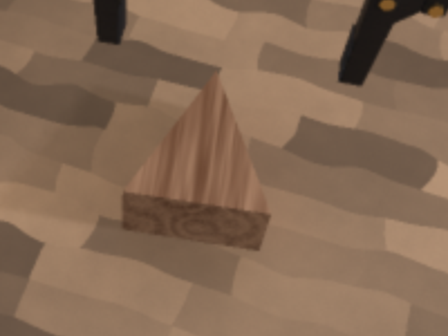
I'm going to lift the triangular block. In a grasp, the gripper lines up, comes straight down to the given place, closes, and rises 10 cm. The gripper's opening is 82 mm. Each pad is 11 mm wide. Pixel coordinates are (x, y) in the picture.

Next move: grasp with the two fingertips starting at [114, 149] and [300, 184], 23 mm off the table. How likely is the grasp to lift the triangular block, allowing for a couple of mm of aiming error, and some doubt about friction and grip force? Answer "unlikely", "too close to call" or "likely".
likely
